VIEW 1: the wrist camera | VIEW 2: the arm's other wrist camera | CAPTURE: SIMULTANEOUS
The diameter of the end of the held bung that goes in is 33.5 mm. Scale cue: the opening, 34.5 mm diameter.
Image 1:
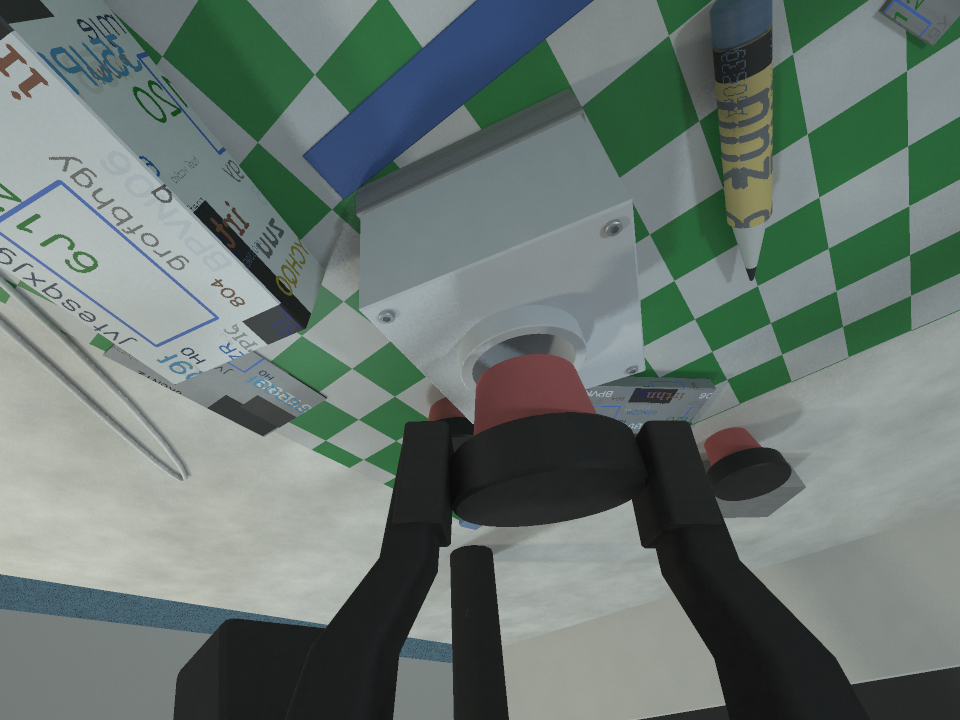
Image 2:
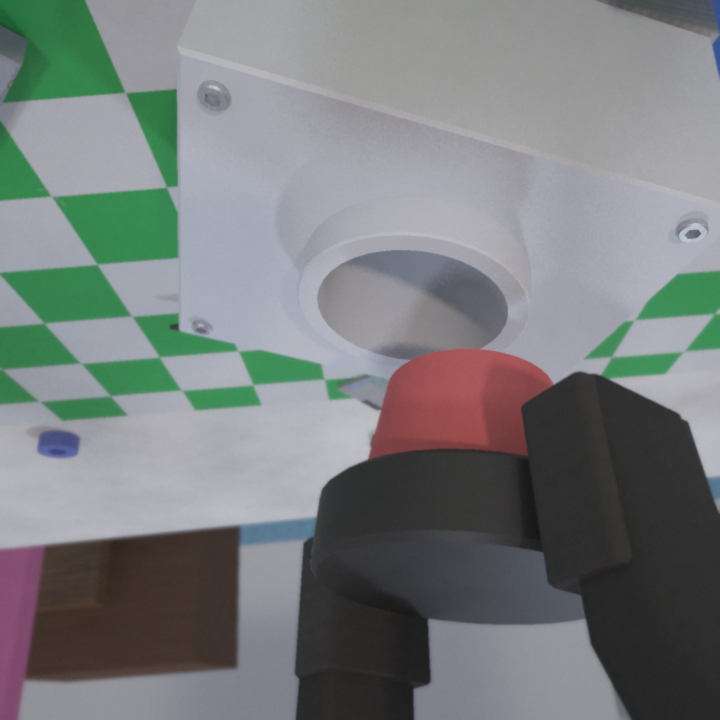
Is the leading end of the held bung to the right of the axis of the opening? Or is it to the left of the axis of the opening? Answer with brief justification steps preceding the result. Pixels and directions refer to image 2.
Leading end at (469, 394), opening at (410, 311)
Gap along the axis ≈ 13.4 mm
Pushed straight in, it lands at (472, 330)
Its miss has a component of 63.3 px right
Scale that way ≈ 5.49 px/mm
Offset = 63.3 / 5.49 = 11.5 mm
Final answer: Right

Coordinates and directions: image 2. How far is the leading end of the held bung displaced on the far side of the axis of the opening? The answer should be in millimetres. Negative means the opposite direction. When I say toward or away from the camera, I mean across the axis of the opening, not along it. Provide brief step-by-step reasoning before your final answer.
Image 2: leading end at (469, 394), opening at (410, 311)
Image 1: leading end at (526, 383), opening at (524, 367)
Let g be the gap along the axis, d the offset away from image 2's camera, and s the offset to the right in image 2
s ≈ 11.5 mm
In image 2 it looks 13.3 mm out along the axis: 0.82 g + 0.57 d - 0.03 s = 13.3
In image 1 it looks -0.6 mm across the axis (right is positive): 0.91 d - 0.42 s = -0.6
Solving: g = 13.4 mm, d = 4.6 mm
Final answer: 4.6

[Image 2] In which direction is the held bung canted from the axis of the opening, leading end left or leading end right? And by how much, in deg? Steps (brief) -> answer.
Leading end at (469, 394)
30 mm back along its center line: (465, 566)
If it were straight, that would be at (460, 568)
The difference has a component of 5.1 px right
At about 6.68 px/mm, that's 5.1 / 6.68 = 0.8 mm
Its rear end leans asin(0.8 / 30) = 2° that way, so its leading end points left
Final answer: 2° left

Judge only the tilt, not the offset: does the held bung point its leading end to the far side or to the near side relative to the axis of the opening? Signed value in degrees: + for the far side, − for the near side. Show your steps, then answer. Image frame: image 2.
If it were straight, the held bung would be seen about 62° from end-on
It's seen about 60° from end-on
Its rear end leans 62 - 60 = 2° to the near side, so its leading end points to the far side
Final answer: 2
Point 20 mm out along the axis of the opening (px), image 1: (538, 421)
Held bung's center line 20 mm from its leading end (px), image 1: (539, 449)
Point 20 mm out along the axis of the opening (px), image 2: (399, 410)
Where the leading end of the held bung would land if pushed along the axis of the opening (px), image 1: (516, 346)
